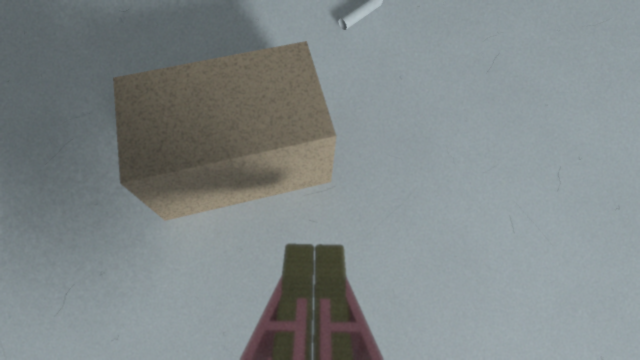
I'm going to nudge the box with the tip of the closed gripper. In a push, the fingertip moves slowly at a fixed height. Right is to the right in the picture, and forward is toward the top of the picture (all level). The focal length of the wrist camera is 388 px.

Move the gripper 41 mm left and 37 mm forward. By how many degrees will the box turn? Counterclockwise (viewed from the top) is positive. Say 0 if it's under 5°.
-23

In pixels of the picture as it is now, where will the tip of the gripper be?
(189, 144)

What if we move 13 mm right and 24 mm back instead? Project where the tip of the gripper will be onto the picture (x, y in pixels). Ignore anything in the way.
(362, 344)
